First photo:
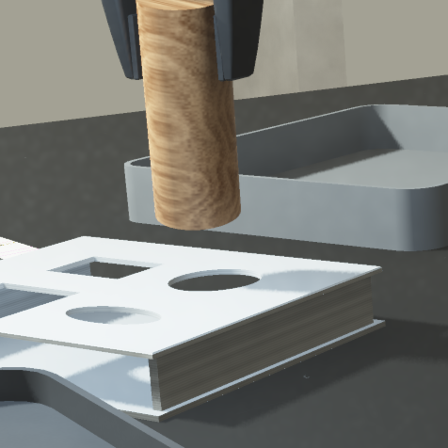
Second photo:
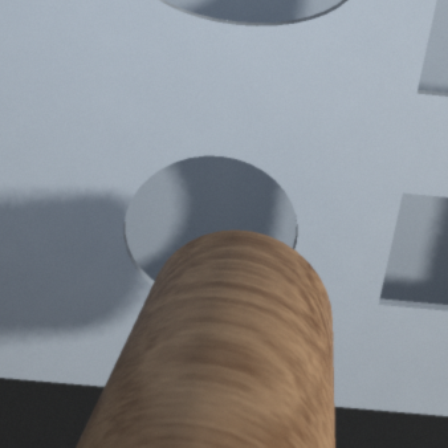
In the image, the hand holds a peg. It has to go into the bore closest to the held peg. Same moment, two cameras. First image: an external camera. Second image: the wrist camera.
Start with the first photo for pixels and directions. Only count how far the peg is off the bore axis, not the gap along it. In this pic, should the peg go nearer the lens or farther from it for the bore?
Nearer

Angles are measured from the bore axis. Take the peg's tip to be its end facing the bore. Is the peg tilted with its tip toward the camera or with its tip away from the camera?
It's tilted 13.3° with its tip away from the camera.

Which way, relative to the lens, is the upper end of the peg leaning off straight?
Toward the lens

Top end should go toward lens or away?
away

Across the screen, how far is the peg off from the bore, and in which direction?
3.2 mm to the left

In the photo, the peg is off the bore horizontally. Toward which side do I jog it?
The right side
